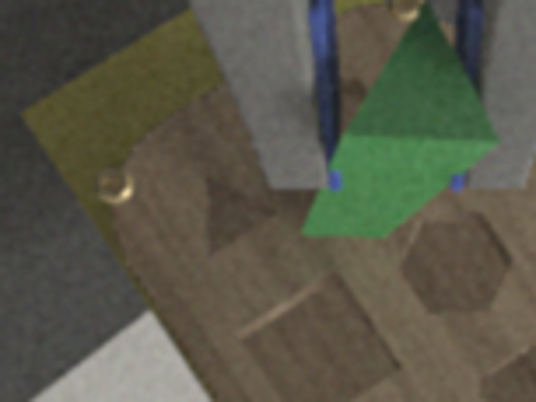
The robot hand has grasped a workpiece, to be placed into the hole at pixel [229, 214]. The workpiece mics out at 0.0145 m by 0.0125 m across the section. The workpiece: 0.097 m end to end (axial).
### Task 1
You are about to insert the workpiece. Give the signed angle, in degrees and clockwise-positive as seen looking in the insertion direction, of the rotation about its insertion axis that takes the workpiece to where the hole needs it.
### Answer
-34°

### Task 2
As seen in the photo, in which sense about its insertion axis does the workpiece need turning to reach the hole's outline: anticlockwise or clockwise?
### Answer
anticlockwise

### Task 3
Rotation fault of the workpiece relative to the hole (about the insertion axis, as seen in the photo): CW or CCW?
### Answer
CW

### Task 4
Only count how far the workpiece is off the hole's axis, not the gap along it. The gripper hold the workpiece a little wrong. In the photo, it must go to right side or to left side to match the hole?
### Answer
Left side

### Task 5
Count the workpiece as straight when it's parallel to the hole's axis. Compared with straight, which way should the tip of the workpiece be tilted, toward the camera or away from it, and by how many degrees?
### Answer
Toward the camera, 10°

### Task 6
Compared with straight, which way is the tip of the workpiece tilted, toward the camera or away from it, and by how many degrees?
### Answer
Away from the camera, 10°

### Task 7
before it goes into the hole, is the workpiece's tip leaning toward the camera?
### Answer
no

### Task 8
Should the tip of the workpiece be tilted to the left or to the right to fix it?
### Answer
The tip should be tilted to the right.
